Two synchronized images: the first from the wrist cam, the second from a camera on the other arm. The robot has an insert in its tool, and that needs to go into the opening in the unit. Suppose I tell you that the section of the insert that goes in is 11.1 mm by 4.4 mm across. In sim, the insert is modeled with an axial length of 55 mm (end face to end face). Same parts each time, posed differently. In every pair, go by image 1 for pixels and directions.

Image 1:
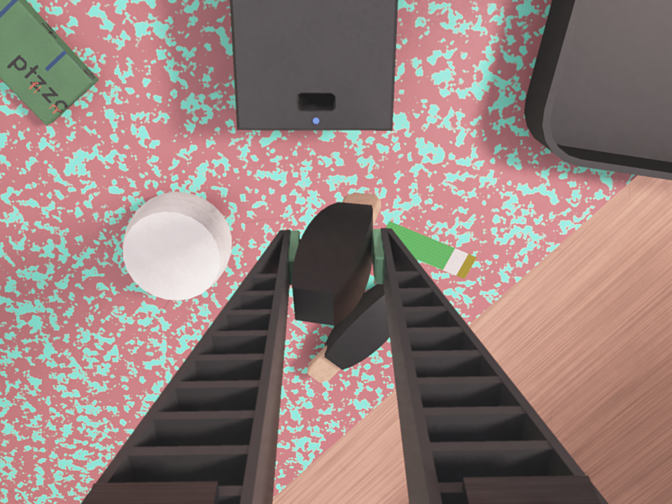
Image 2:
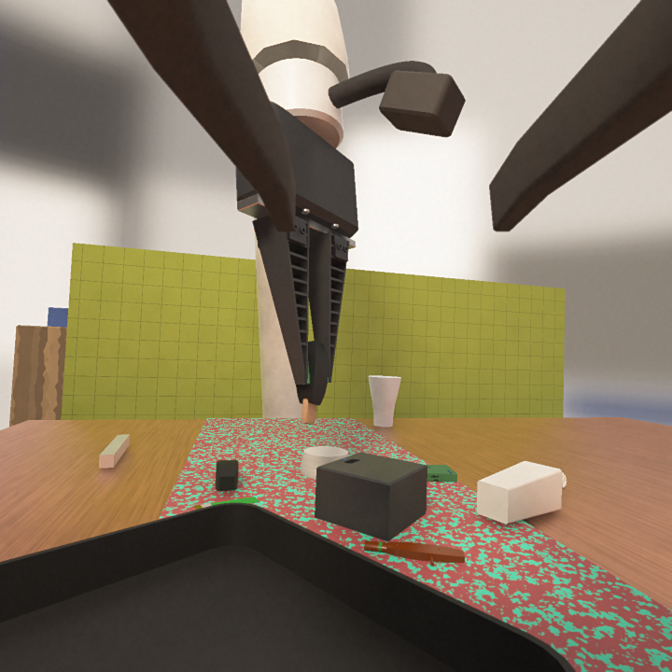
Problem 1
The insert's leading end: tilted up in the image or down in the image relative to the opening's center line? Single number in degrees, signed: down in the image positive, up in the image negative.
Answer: -9
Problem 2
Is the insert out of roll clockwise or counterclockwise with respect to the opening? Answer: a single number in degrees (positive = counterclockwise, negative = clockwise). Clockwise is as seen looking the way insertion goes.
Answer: 1
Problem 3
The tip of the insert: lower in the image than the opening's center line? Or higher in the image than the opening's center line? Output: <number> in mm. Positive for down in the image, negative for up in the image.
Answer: 25
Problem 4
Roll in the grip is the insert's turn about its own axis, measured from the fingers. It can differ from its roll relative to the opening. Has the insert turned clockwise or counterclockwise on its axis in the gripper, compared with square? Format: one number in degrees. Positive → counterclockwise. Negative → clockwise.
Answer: 1
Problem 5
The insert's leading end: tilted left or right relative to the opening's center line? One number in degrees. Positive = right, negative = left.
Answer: 15
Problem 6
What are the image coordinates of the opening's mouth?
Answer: (315, 102)

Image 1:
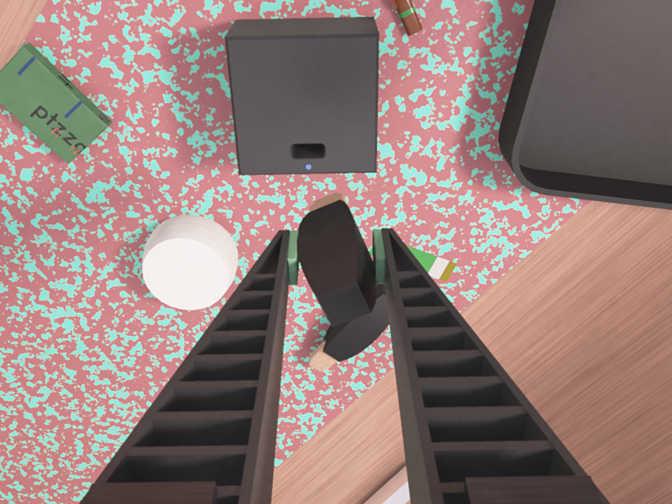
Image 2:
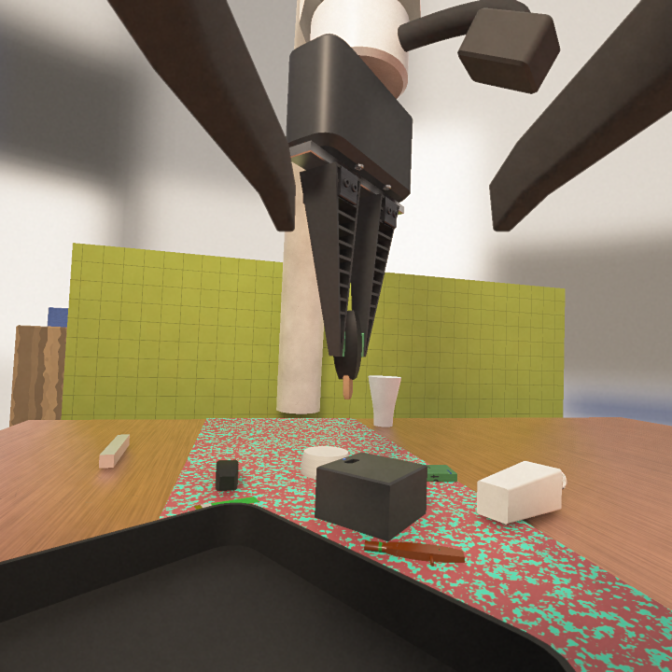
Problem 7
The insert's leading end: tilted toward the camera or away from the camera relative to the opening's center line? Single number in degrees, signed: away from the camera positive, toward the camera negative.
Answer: 0
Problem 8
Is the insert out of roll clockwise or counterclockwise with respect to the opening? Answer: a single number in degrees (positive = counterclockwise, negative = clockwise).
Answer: 21
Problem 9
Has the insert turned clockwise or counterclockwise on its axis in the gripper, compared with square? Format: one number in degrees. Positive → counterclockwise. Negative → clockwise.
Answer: 21
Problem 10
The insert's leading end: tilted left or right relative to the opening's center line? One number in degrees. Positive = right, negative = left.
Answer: -4
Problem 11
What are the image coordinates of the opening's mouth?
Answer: (307, 151)
